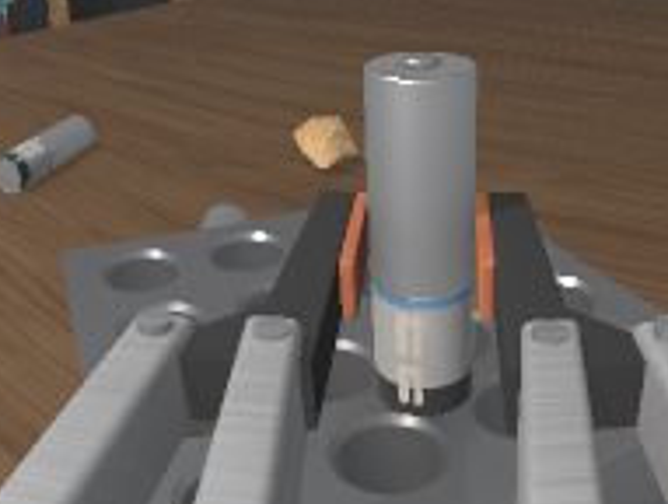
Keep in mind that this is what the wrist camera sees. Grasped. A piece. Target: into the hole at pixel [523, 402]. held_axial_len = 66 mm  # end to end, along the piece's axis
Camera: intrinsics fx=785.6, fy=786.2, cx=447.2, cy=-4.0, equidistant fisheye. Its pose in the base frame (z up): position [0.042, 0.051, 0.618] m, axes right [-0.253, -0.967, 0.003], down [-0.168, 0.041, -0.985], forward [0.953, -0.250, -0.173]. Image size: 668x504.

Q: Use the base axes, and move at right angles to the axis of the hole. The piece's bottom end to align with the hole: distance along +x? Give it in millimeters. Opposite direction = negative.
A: -6

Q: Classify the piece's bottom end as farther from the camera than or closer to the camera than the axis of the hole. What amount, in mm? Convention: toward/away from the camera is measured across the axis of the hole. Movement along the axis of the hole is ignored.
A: farther, 1 mm

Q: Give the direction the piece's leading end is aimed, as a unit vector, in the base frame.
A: [0.00, 0.00, -1.00]

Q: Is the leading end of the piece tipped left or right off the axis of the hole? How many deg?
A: 0 degrees

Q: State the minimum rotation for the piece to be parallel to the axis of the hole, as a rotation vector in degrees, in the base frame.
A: [0, 0, 0]

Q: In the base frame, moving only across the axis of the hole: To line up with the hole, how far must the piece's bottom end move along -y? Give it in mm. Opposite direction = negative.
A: 18

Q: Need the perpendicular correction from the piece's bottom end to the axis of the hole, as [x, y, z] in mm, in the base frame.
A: [-6.3, -18.0, 0.0]

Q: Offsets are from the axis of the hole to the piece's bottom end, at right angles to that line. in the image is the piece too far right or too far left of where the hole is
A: too far left

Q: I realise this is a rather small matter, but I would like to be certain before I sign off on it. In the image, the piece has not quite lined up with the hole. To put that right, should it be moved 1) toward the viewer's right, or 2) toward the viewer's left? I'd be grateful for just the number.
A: 1
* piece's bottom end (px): (424, 388)
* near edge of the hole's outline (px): (525, 434)
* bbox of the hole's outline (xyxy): [474, 373, 573, 434]
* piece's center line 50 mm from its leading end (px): (420, 150)
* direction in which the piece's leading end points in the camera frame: [0.00, 0.98, 0.17]
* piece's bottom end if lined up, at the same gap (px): (524, 392)
